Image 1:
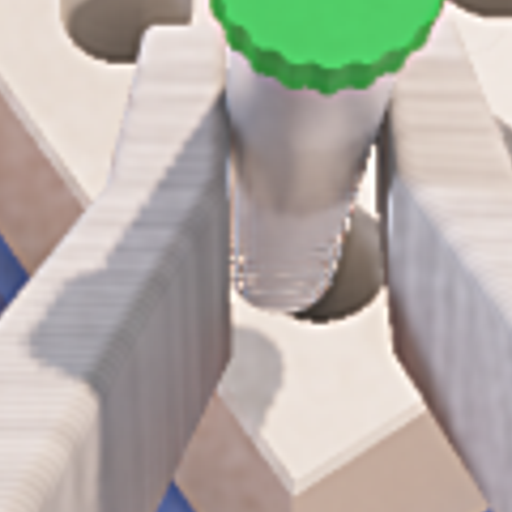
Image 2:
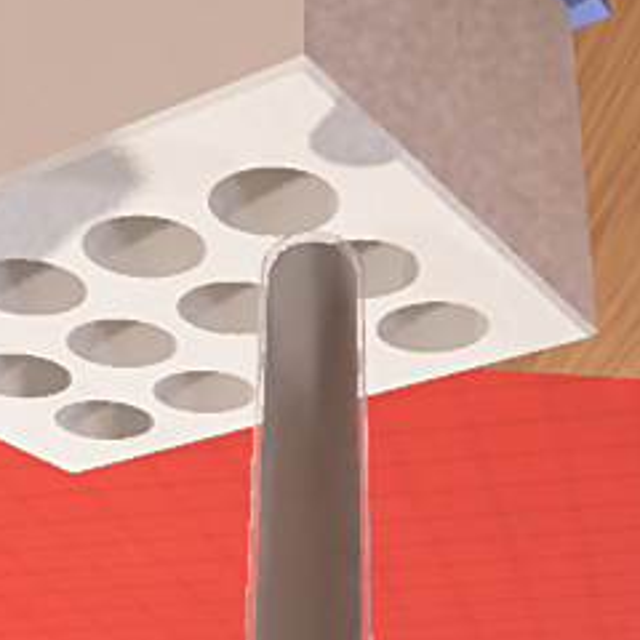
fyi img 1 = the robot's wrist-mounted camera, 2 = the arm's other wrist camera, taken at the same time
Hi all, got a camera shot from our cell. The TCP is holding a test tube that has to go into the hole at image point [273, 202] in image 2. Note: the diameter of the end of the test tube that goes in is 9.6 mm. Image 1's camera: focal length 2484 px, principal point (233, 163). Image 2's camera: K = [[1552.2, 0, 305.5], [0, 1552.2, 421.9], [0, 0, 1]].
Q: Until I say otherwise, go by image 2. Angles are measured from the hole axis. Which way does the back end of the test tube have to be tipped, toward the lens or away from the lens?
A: Away from the lens

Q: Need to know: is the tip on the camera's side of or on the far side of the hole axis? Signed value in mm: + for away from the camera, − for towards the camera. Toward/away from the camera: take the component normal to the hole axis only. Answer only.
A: -4.4

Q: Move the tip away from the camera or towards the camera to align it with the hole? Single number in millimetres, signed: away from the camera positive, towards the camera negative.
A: +4.4

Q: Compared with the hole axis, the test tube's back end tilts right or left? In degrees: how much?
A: 1° left

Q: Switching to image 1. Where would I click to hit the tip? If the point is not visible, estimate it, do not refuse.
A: (279, 260)

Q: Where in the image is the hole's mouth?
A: (319, 257)

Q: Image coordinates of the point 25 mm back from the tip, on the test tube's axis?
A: (287, 211)

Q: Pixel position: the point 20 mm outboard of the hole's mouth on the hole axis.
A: (324, 158)

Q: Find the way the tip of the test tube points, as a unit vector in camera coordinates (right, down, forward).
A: [-0.01, 0.19, 0.98]

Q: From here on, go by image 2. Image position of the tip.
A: (312, 263)

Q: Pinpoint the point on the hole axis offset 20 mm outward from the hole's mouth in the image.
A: (271, 389)

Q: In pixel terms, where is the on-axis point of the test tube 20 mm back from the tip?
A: (310, 431)

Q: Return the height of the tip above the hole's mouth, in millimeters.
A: 9.2

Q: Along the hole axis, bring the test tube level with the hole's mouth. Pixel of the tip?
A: (312, 178)

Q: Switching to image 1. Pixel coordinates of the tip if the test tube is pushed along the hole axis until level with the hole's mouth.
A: (279, 303)
